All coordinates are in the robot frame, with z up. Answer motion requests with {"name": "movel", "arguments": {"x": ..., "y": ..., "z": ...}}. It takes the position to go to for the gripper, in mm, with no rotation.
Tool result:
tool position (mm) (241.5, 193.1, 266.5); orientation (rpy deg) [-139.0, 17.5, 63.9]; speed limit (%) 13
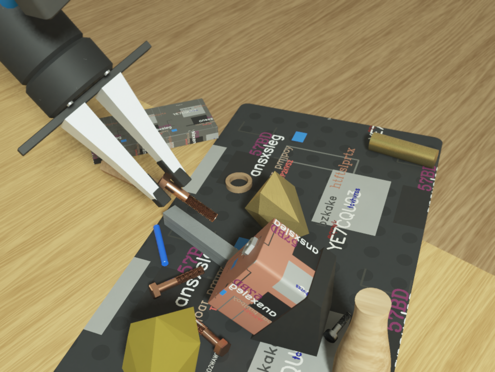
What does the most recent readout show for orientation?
[-139.0, 17.5, 63.9]
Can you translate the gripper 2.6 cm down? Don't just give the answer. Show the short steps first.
Now at (241.5, 193.1, 266.5)
Move by (0.0, 0.0, -26.0)
x: 241.5 + 0.0 = 241.5
y: 193.1 + 0.0 = 193.1
z: 266.5 - 26.0 = 240.5
Answer: {"name": "movel", "arguments": {"x": 241.5, "y": 193.1, "z": 240.5}}
